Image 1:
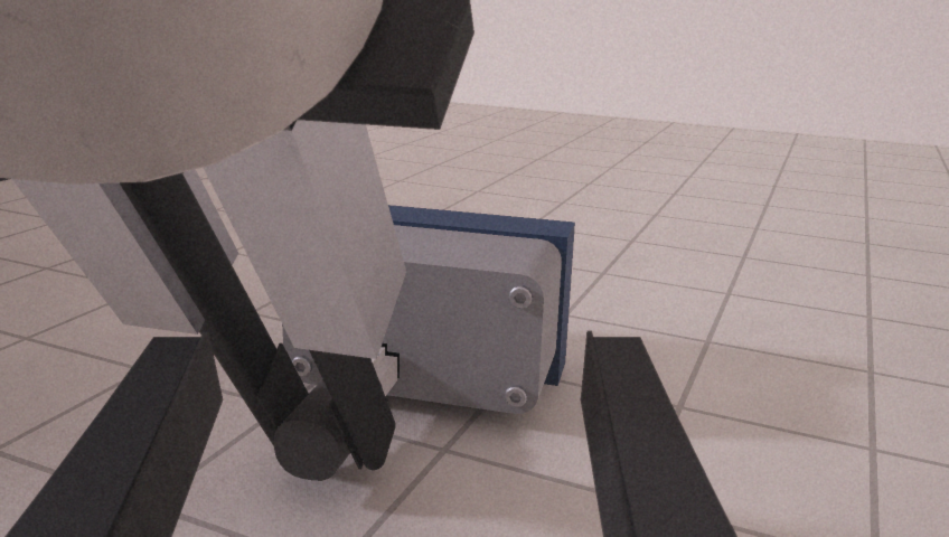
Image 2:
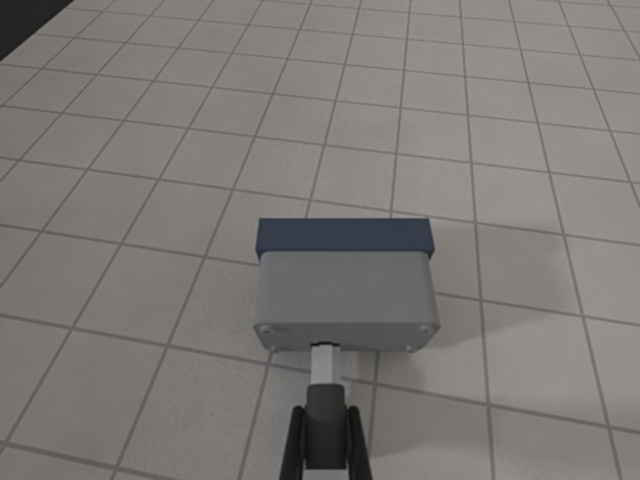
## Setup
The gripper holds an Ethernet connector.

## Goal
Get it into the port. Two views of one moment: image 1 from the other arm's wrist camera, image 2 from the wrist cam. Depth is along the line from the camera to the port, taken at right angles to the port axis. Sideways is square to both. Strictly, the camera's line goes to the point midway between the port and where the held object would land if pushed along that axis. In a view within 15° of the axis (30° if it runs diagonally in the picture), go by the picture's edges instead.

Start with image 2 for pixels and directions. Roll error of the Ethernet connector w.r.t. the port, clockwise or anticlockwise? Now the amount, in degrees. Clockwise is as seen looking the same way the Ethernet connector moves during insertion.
0°
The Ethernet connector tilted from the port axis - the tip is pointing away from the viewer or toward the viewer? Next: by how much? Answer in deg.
0°
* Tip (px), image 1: [376, 365]
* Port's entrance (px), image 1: [377, 362]
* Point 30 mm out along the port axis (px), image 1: [331, 418]
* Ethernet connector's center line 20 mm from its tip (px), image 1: [347, 401]
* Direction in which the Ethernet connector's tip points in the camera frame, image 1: [0.24, -0.31, 0.92]
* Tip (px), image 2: [325, 348]
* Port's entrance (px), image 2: [325, 345]
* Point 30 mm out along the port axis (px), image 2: [324, 424]
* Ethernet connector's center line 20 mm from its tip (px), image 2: [325, 400]
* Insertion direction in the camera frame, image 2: [0.00, -0.84, 0.54]
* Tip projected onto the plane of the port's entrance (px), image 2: [325, 345]
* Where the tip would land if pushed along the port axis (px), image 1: [378, 363]
